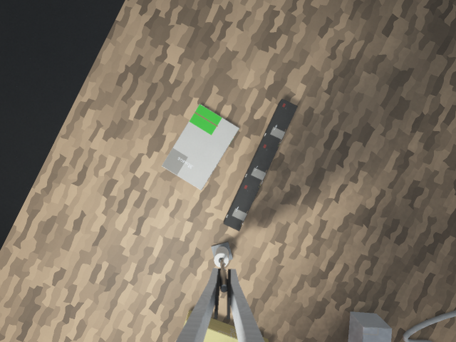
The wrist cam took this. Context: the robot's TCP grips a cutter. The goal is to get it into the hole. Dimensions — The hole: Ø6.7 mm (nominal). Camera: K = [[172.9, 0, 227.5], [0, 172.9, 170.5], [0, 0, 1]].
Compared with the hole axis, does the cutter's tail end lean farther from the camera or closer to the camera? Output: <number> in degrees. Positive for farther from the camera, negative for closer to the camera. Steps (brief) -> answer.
Leading end at (222, 259)
50 mm back along its center line: (223, 281)
If it were straight, that would be at (220, 289)
The difference has a component of 7.1 px closer to the camera
At about 1.13 px/mm, that's 7.1 / 1.13 = 6.3 mm
Its tail end leans asin(6.3 / 50) = 7° that way, so its leading end points farther from the camera
Answer: -7

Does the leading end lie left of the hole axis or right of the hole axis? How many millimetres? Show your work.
Leading end at (222, 259), hole at (221, 260)
Gap along the axis ≈ 2.0 mm
Pushed straight in, it lands at (222, 258)
Its miss has a component of 1.4 px right
Scale that way ≈ 0.85 px/mm
Offset = 1.4 / 0.85 = 1.6 mm
Answer: right, 1.6 mm
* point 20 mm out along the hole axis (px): (220, 270)
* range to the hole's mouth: 22.9 cm
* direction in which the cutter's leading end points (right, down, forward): [-0.05, 0.12, 0.99]
